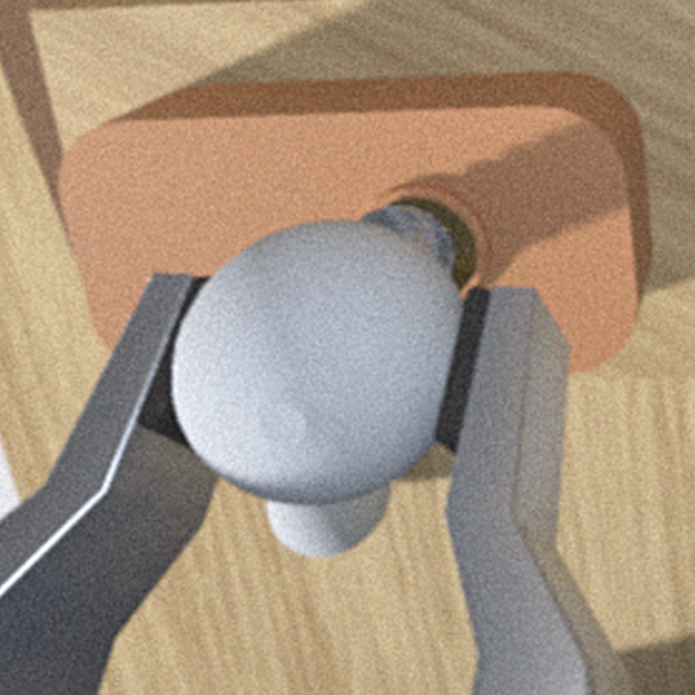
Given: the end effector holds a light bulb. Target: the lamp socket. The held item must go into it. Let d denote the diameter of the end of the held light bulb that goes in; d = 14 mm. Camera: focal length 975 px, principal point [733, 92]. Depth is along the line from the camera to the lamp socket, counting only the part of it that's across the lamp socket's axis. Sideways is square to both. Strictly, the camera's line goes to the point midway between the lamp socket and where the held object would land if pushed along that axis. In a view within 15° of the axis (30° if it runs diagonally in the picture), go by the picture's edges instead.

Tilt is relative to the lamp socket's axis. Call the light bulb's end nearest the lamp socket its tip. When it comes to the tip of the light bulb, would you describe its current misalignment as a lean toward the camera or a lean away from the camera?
Away

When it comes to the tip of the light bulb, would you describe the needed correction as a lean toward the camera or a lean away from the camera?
Toward

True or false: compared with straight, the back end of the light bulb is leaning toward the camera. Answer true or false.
true

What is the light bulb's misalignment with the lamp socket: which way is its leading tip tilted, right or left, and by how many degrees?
Left, 2 degrees

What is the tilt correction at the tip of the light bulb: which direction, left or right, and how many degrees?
Right, 2°

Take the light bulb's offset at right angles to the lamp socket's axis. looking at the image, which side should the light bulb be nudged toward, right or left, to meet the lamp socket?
right

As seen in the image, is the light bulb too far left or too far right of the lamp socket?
Too far left

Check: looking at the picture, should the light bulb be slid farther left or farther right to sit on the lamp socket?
Farther right
